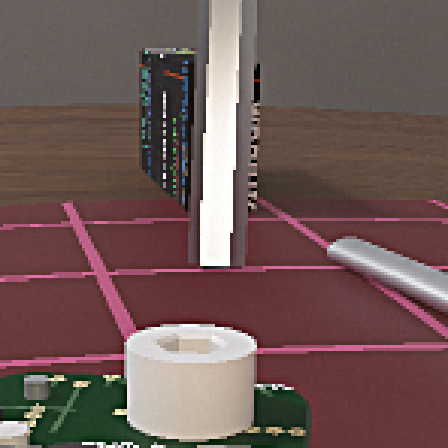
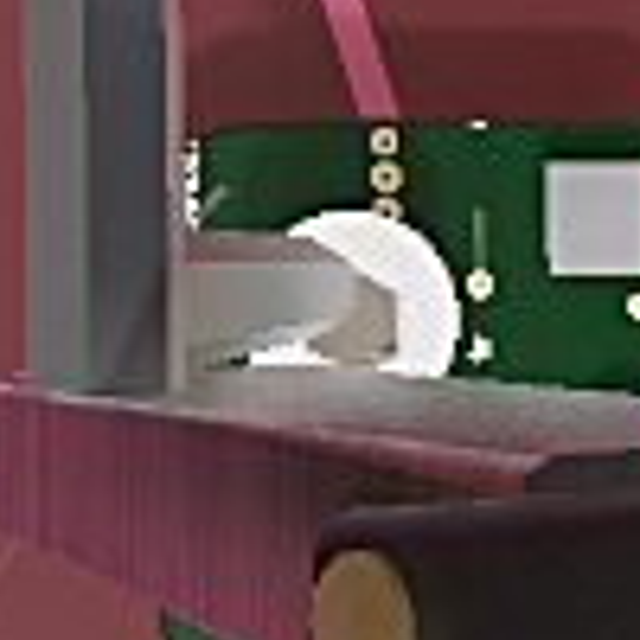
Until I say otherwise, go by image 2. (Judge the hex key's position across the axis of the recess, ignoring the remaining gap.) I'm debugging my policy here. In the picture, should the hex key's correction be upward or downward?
Downward
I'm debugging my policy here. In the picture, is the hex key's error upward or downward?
Upward
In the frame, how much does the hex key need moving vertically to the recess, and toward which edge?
2.3 mm, toward the bottom edge
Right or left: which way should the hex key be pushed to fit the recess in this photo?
It should be pushed to the right.
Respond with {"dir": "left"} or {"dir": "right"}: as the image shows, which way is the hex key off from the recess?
{"dir": "left"}
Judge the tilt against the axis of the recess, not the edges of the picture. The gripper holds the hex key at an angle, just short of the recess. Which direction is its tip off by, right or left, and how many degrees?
Right, 9.5 degrees
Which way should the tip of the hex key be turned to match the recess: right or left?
Left
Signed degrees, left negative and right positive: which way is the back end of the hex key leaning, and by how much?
-9.5°
